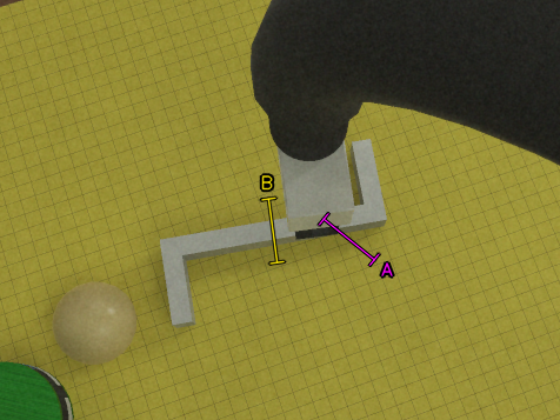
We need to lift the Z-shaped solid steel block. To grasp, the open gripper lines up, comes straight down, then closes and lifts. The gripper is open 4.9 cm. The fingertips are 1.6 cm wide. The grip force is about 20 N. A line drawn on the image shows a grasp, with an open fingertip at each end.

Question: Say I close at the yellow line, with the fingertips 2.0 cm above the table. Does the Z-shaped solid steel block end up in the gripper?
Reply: Yes.
